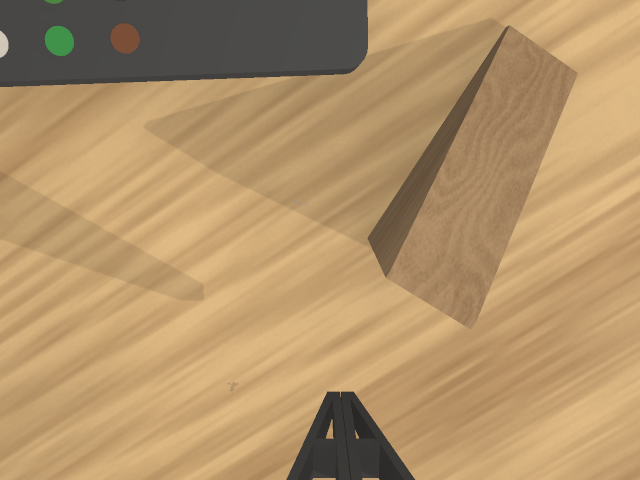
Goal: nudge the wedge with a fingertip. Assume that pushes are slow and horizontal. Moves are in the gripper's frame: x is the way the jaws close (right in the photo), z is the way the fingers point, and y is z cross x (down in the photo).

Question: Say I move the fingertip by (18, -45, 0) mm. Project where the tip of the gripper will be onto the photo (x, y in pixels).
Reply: (418, 233)

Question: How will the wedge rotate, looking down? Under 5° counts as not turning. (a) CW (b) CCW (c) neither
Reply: a
